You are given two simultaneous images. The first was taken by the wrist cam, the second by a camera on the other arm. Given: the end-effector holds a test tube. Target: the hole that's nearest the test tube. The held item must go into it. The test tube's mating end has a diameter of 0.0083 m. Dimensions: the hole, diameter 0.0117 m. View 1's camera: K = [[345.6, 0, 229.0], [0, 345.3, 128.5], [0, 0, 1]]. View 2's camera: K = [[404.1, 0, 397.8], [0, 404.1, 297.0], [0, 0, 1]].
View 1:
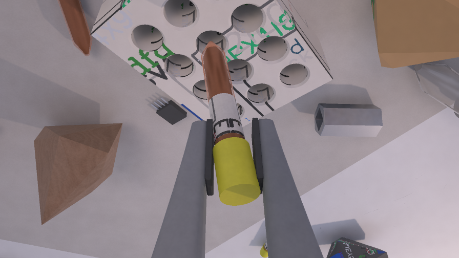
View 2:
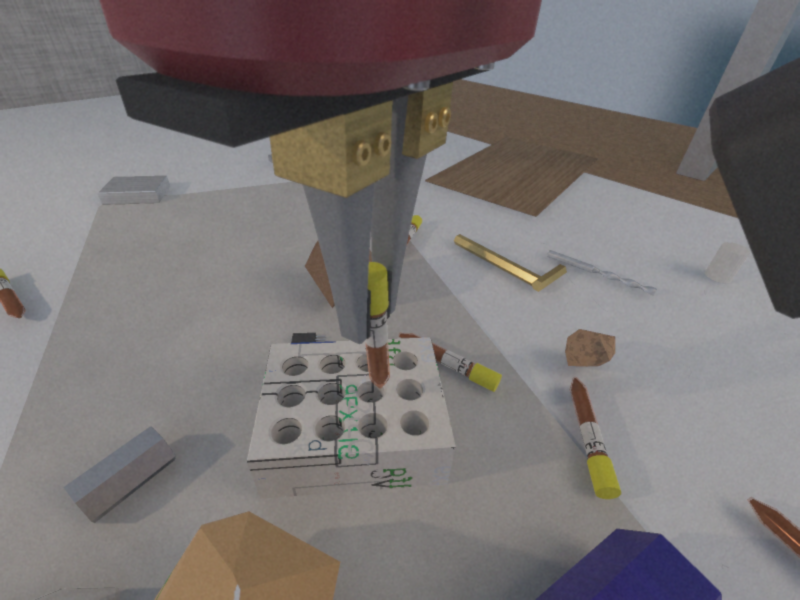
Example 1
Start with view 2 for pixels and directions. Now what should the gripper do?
Swing the test tube's tail end 4° right and 5° away from the camera, pivoting on its tip. Move the test tube 4.0 mm left and 2.8 mm away from the camera. Then push it straight in.
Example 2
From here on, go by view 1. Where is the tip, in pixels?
(210,43)
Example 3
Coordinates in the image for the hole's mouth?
(211,45)
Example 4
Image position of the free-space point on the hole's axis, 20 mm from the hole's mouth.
(211,80)
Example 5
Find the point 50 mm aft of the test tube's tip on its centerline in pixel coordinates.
(232,156)
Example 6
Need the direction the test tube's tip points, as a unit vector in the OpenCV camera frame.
[-0.15, -0.75, 0.65]
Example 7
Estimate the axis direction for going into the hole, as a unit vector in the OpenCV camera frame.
[-0.04, -0.76, 0.65]
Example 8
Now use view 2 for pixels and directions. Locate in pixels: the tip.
(380,386)
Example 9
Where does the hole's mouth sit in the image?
(370,390)
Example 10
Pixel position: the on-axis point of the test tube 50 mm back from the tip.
(372,299)
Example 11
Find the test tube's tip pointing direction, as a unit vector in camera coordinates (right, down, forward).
[0.02, 0.72, 0.69]
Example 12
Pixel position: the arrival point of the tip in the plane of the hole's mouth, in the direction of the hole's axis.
(380,395)
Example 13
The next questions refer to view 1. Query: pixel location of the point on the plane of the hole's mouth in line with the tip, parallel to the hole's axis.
(210,34)
